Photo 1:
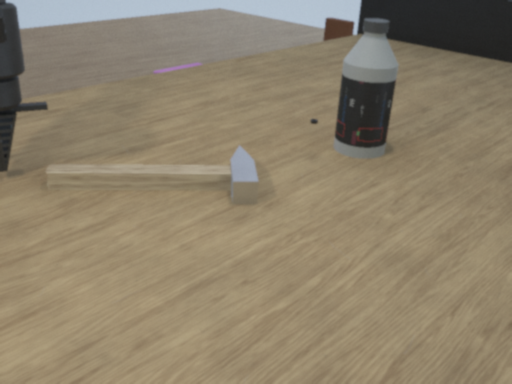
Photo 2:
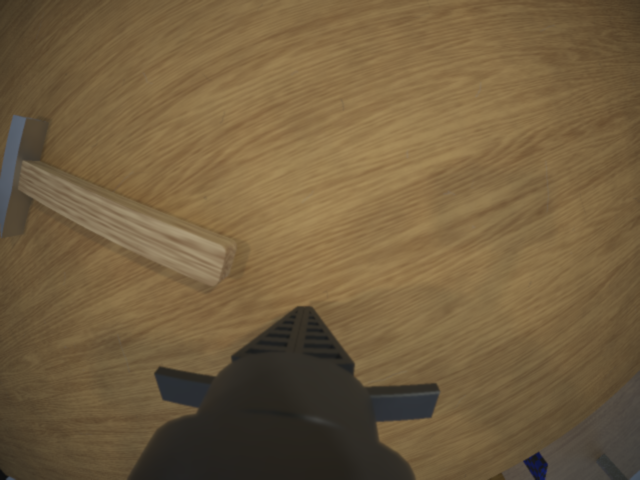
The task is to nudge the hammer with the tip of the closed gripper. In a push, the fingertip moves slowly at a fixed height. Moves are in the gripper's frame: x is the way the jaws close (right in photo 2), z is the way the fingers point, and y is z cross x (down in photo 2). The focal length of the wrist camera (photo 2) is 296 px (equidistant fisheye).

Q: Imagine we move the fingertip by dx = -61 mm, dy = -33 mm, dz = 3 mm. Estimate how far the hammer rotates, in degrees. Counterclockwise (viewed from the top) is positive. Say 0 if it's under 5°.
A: 0

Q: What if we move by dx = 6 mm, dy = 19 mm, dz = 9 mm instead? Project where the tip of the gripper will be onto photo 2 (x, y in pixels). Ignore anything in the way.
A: (314, 339)

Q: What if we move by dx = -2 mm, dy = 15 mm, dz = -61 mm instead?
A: (288, 418)
